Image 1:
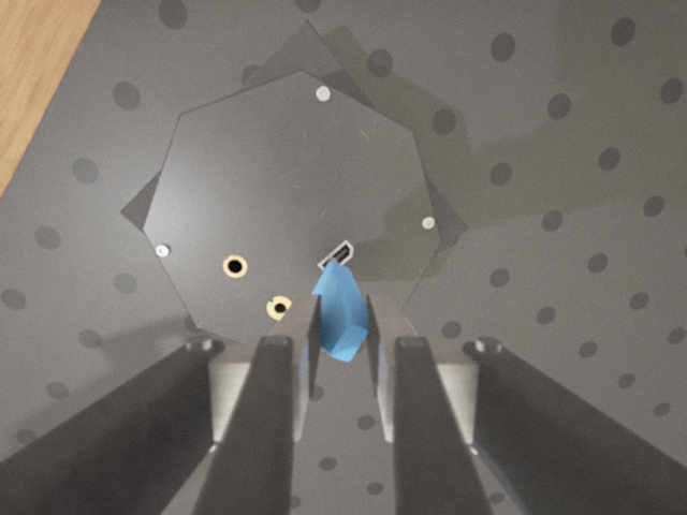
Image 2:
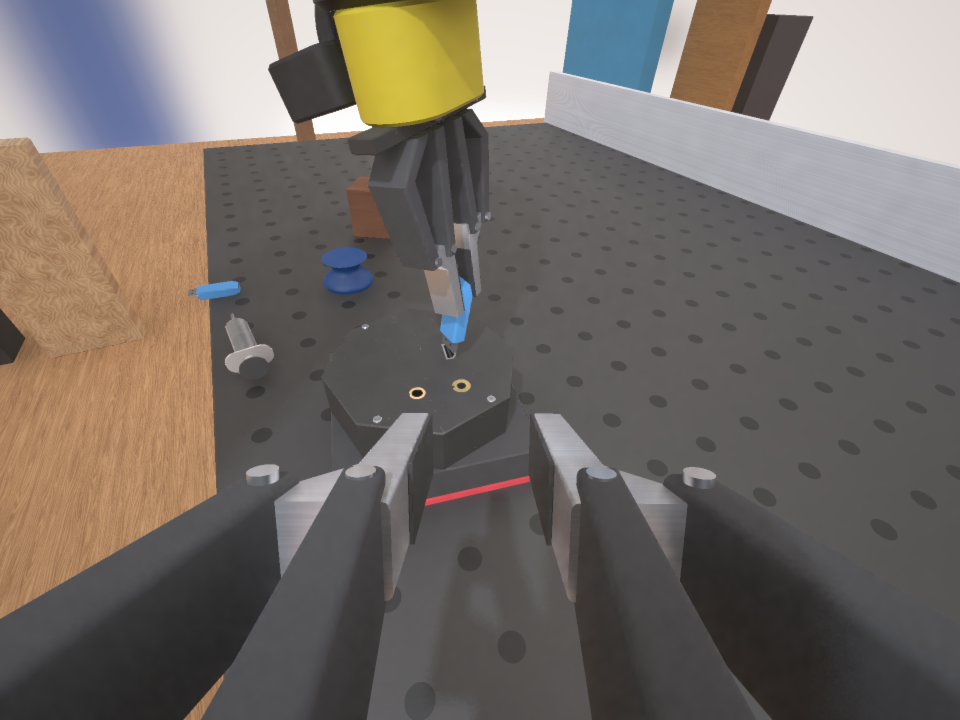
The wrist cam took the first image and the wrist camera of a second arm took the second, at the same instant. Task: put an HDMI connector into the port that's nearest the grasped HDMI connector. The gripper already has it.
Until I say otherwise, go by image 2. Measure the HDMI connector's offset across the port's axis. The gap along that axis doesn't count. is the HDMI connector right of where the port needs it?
yes
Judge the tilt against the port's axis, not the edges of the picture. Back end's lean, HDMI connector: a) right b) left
a
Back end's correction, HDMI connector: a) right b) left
b
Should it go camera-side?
No.
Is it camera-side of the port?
Yes.
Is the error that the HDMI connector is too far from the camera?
No
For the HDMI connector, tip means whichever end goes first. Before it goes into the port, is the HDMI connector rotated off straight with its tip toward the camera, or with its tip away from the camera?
It's rotated with its tip toward the camera.
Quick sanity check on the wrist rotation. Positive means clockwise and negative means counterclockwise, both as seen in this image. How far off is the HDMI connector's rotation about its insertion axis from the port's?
-20°
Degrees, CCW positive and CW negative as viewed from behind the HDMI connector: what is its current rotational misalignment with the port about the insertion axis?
20°
